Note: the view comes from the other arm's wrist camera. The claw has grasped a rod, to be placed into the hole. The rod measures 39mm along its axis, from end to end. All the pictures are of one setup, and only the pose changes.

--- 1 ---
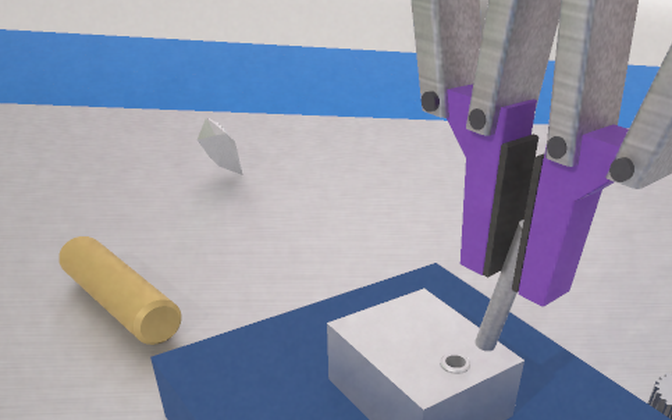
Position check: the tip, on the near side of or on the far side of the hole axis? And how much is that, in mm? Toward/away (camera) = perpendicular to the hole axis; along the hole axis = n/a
6 mm to the near side
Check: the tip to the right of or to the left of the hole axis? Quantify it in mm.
8 mm right
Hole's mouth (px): (455, 361)

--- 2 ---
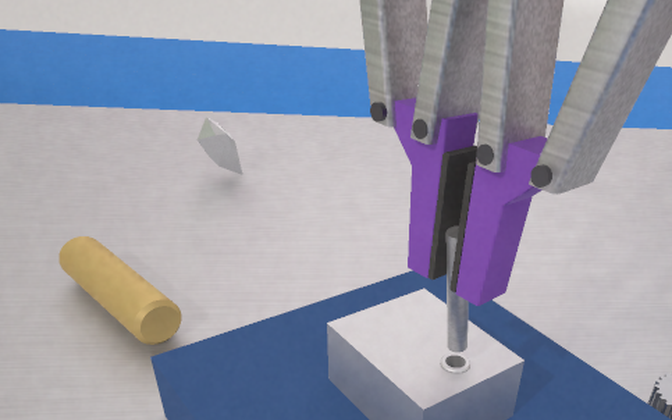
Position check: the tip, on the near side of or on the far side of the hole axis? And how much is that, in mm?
0 mm
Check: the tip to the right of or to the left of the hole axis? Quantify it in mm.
0 mm
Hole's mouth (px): (455, 361)

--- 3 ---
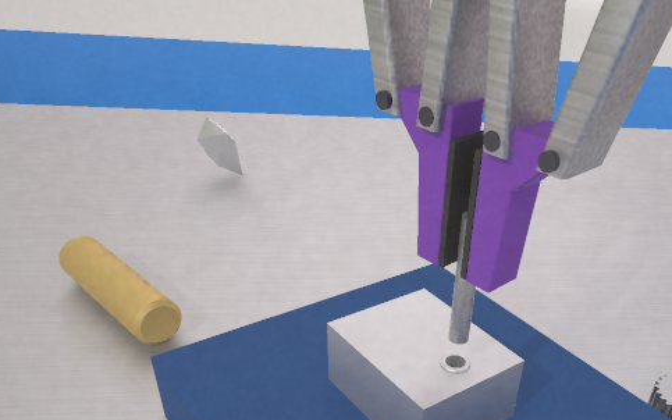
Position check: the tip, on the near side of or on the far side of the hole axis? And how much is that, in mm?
0 mm
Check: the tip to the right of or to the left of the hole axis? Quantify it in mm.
0 mm
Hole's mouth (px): (455, 361)

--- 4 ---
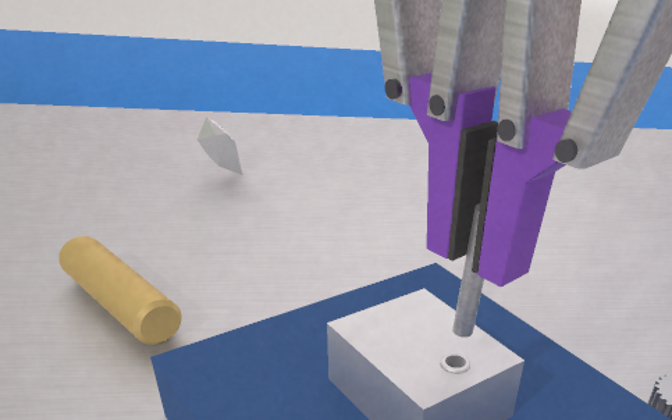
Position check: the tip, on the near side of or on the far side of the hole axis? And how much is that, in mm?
1 mm to the near side
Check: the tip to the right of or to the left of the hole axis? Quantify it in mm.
1 mm right
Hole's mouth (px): (455, 361)

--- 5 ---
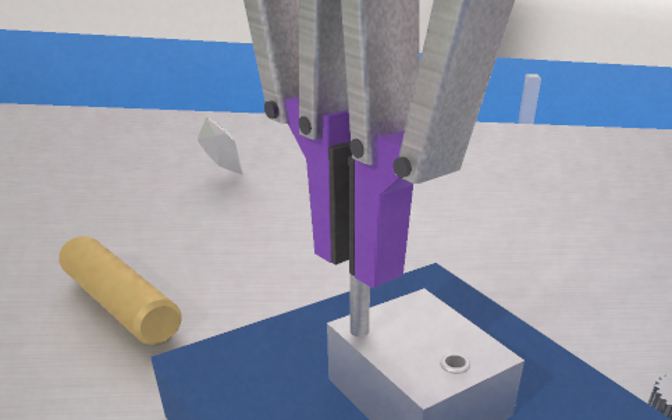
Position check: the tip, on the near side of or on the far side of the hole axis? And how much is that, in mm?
12 mm to the far side
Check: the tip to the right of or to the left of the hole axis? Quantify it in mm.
31 mm left
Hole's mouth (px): (455, 361)

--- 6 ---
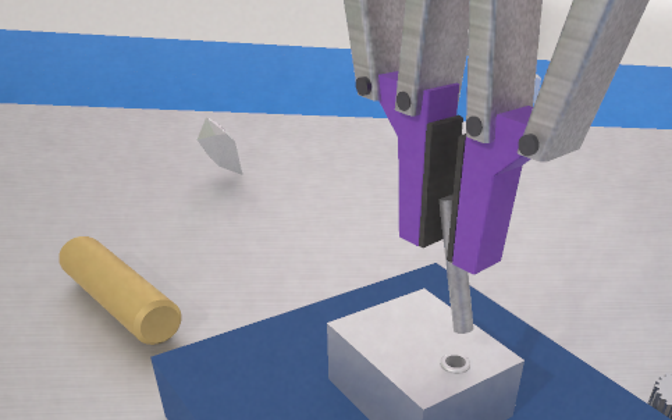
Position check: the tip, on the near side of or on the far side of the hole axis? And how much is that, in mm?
3 mm to the far side
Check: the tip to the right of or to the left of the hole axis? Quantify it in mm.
1 mm right
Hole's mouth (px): (455, 361)

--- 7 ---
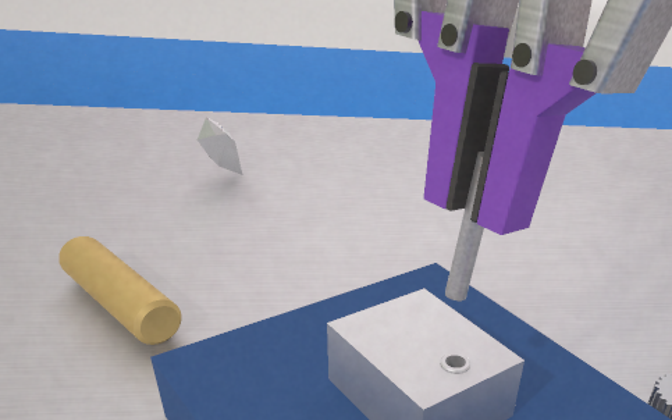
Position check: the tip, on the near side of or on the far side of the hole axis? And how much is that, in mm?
3 mm to the near side
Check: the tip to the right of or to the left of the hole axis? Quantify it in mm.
2 mm left
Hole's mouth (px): (455, 361)

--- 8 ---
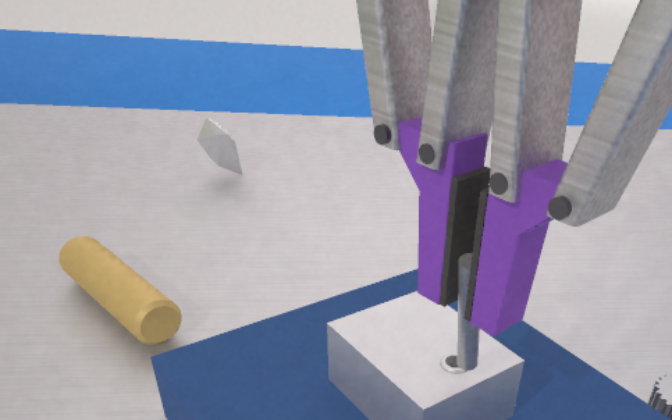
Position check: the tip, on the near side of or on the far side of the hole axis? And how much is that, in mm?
7 mm to the near side
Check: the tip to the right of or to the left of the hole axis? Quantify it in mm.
4 mm right
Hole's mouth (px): (455, 361)
